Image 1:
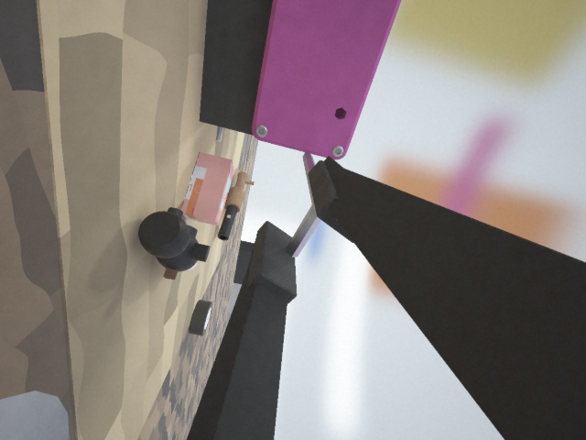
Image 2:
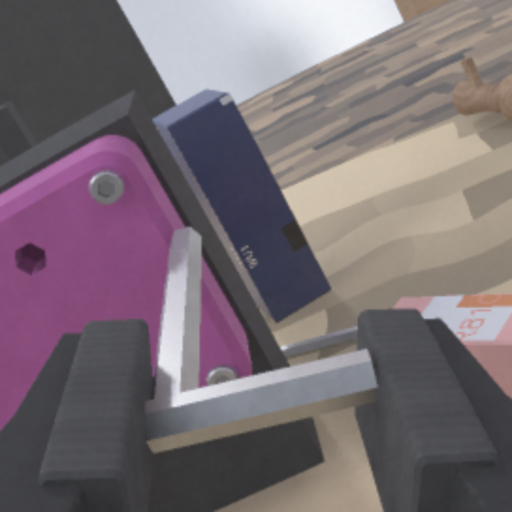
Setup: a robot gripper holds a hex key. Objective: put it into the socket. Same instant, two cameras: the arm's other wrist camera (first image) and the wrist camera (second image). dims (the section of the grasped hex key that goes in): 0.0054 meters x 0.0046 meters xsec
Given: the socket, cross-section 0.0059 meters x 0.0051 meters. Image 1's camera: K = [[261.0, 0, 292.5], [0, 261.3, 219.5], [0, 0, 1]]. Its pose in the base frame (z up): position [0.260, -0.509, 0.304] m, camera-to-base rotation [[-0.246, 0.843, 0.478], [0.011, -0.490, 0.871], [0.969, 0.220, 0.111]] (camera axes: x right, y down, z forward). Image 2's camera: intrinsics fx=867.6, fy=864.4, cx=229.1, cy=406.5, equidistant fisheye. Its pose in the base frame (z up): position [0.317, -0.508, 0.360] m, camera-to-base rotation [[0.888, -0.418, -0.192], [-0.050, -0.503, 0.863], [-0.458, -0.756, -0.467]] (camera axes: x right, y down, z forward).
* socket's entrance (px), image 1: (340, 113)
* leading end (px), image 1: (307, 156)
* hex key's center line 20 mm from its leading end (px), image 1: (310, 168)
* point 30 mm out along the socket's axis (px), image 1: (351, 124)
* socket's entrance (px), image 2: (30, 259)
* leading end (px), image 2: (186, 240)
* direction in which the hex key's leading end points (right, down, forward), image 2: [-0.02, -0.48, 0.87]
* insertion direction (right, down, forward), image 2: [-0.06, -0.50, 0.86]
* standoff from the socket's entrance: 0.2 mm
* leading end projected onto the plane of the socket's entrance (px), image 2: (186, 240)
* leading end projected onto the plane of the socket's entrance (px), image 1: (307, 156)
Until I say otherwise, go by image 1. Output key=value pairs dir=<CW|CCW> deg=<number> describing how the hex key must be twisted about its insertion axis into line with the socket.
dir=CCW deg=13
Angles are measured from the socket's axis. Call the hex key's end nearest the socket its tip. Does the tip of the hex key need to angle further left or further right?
Further right
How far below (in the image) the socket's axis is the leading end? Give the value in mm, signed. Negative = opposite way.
20.9
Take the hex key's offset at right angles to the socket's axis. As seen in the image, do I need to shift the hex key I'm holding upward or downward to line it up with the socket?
upward
